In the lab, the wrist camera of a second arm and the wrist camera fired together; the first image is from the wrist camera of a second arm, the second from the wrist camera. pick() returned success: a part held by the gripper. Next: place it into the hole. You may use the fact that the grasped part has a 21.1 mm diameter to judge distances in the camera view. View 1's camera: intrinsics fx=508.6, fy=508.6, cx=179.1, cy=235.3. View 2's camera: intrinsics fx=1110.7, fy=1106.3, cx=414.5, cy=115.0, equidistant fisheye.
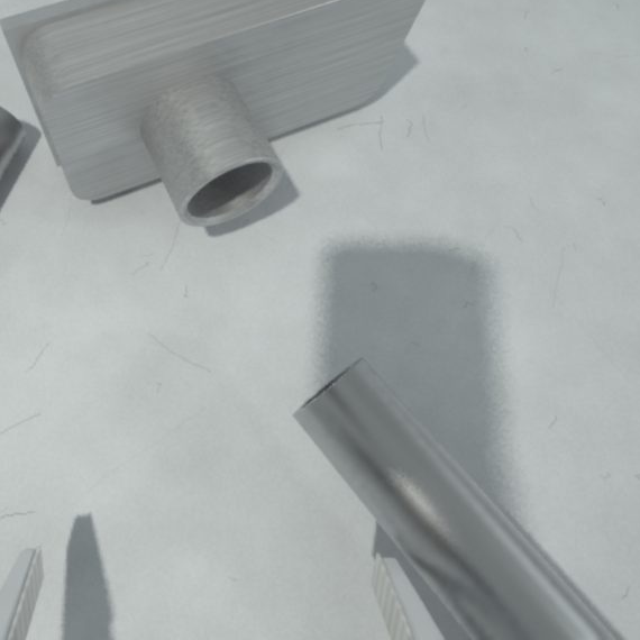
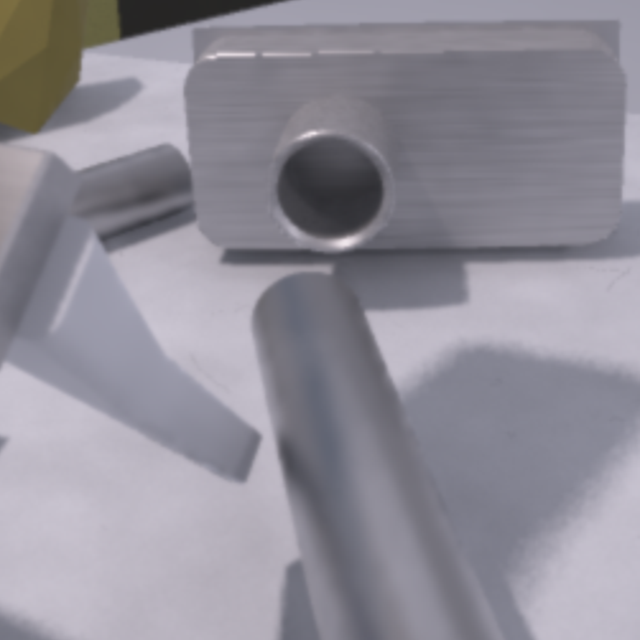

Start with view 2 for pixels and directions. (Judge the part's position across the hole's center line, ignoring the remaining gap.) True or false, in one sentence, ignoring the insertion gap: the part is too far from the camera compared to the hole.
True, it is too far from the camera.
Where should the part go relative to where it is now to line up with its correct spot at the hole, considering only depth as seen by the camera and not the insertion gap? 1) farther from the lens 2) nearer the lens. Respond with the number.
2
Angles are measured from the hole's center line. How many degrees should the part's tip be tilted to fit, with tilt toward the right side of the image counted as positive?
14°
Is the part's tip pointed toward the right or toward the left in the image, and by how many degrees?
Toward the left, 14°
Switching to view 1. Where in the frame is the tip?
(327, 386)
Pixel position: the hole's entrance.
(232, 195)
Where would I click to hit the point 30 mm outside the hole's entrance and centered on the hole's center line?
(286, 296)
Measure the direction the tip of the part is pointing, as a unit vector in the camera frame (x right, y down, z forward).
[-0.60, -0.73, 0.33]
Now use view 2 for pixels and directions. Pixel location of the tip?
(307, 322)
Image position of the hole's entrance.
(329, 193)
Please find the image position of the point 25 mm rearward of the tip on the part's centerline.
(328, 391)
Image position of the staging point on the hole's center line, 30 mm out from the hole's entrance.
(316, 248)
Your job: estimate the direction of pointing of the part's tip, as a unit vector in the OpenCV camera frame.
[-0.23, -0.30, 0.93]
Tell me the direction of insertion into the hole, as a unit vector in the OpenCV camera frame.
[0.02, -0.31, 0.95]
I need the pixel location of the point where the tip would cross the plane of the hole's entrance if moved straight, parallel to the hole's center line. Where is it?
(331, 214)
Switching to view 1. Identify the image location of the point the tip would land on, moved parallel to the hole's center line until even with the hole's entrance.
(231, 204)
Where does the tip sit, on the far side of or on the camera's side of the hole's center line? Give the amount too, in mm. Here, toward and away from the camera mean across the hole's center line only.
4.9 mm to the far side
